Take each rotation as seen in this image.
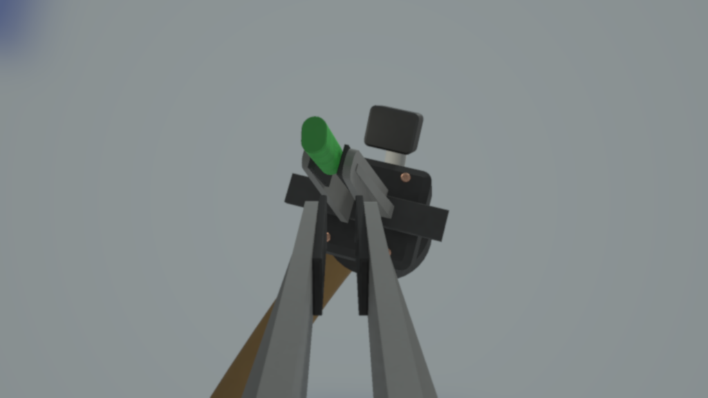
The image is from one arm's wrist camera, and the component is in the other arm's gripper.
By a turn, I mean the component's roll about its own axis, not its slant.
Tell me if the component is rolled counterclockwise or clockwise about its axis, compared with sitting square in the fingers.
counterclockwise

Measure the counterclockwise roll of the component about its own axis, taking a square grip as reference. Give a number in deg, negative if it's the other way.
14
